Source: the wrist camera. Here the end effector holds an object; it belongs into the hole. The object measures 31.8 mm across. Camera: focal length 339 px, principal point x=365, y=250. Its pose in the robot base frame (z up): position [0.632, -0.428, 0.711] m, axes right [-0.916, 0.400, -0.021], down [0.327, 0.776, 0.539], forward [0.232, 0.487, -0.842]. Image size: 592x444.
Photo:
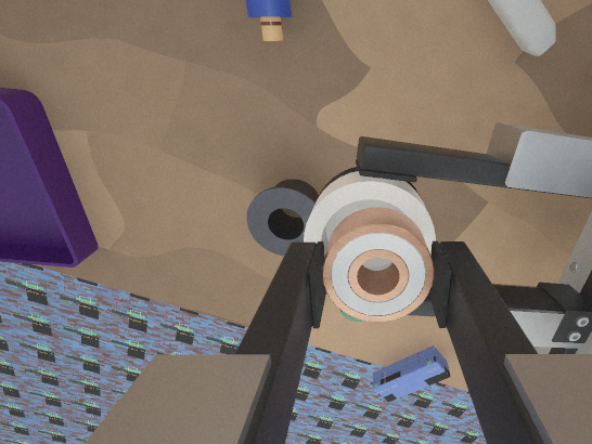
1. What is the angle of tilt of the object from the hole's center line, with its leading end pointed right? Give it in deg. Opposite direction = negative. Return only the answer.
0

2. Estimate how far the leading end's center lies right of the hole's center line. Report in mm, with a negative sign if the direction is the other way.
2.3

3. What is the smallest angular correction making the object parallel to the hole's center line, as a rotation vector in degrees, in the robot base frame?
[-1, 0, 0]

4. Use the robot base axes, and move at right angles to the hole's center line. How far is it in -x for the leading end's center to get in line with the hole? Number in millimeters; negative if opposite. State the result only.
-1.9

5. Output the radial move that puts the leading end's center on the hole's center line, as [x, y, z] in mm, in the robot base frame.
[1.9, -1.3, 0.0]
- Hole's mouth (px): x=369, y=246
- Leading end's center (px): x=376, y=254
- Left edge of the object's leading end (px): x=327, y=256
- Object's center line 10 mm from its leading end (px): x=377, y=268
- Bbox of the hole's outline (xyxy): [320, 199, 417, 287]
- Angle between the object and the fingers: 0 deg
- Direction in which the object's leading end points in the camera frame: [0.00, -0.42, 0.91]
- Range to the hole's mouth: 11.4 cm
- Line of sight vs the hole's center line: 25 deg
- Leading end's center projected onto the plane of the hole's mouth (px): x=376, y=247
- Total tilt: 1 deg
